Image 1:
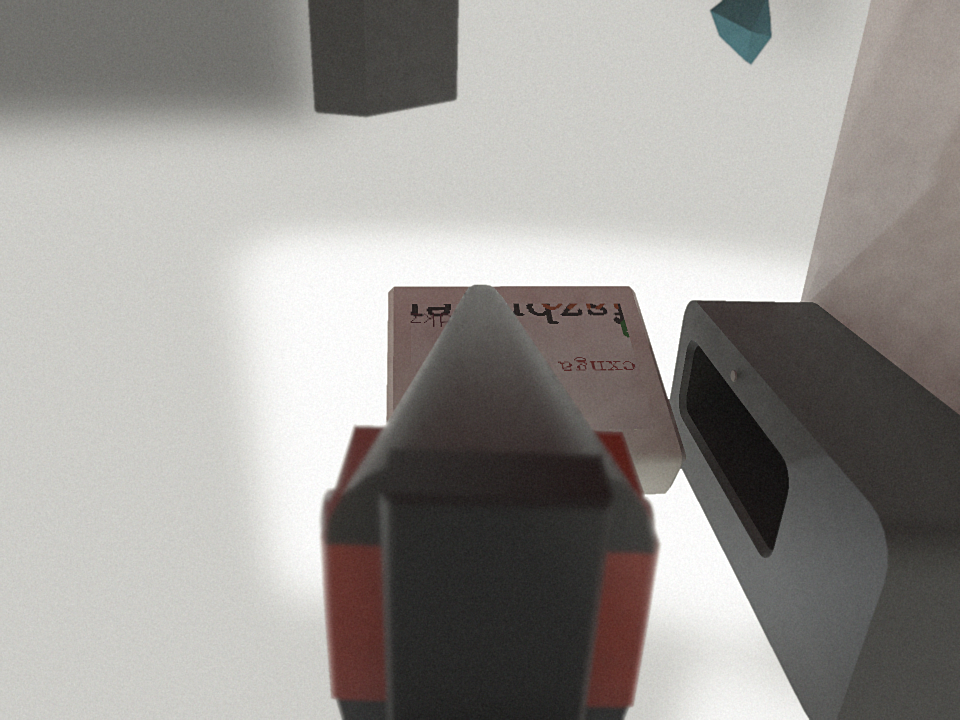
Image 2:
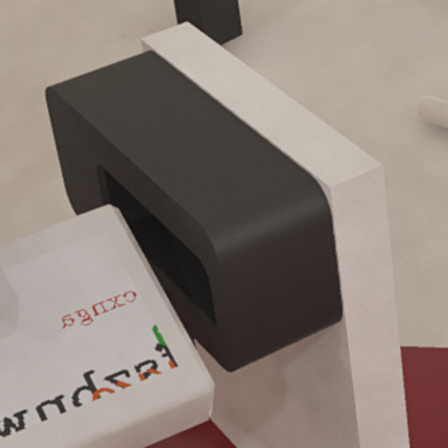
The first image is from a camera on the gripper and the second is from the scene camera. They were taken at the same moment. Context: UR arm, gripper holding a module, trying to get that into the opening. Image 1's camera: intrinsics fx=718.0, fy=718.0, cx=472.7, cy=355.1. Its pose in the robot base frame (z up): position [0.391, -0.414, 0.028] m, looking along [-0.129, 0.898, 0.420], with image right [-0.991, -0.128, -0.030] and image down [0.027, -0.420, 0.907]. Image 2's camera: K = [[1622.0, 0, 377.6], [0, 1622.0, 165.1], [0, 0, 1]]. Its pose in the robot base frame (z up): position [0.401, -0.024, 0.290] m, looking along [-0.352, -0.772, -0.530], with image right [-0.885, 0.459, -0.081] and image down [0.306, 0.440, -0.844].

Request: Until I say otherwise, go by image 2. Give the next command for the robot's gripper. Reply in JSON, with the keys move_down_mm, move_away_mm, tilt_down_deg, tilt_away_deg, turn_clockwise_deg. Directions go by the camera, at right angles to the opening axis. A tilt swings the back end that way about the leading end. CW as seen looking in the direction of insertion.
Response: {"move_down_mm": -12.5, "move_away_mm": 16.8, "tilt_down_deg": 2, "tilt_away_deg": -3, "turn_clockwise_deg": -24}
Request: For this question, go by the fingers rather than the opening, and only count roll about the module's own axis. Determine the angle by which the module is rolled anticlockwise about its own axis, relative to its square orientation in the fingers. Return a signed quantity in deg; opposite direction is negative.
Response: -24
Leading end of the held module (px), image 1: (651, 382)
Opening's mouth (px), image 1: (723, 433)
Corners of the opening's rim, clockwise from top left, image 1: (690, 340), (788, 473), (766, 558), (678, 407)
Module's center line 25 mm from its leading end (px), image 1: (536, 384)
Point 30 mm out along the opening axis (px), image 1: (565, 431)
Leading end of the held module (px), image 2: (163, 307)
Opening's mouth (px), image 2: (154, 245)
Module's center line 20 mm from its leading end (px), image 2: (70, 344)
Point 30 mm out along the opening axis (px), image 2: (23, 300)
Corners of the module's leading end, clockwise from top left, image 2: (117, 207), (214, 383), (212, 412), (117, 238)
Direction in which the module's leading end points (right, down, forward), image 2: [0.86, -0.32, 0.38]
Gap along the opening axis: 8.4 mm
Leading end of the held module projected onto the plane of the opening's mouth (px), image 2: (200, 291)
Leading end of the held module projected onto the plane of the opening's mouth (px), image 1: (690, 383)
